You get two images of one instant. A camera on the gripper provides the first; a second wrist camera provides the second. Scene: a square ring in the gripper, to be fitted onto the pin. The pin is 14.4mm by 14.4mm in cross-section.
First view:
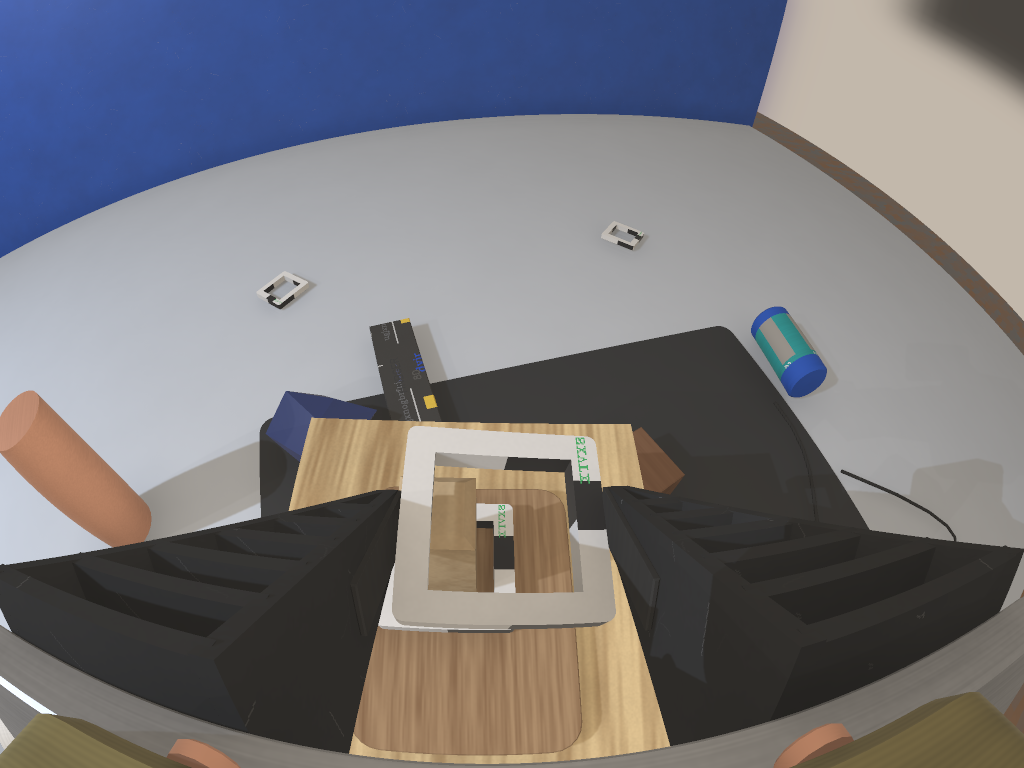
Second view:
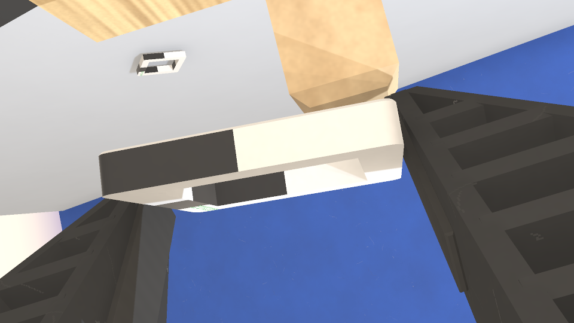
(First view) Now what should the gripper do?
Tilt the square ring's rear end 5 deg left and 2 deg to the far side, pivoting on its leading end. Move the square ring 0.011 m left and 0.007 m to the far side. Then slide it straight on.
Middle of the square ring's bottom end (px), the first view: (501, 531)
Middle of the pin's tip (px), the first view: (434, 507)
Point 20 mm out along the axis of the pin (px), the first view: (423, 448)
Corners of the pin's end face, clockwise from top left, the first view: (408, 480), (464, 482), (463, 535), (403, 533)
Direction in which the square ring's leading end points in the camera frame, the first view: [-0.16, 0.61, 0.77]
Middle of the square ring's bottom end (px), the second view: (270, 150)
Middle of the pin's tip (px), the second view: (351, 104)
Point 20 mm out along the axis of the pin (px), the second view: (388, 246)
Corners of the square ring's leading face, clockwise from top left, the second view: (92, 152), (395, 95), (395, 148), (193, 183)
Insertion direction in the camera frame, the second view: [-0.24, -0.96, 0.15]
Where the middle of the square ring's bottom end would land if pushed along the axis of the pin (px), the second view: (263, 119)
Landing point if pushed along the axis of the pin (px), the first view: (500, 540)

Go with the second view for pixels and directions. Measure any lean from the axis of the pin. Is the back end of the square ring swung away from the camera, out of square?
No

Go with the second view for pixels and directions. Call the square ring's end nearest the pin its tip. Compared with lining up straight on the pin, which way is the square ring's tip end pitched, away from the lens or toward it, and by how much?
Away from the lens, 2°
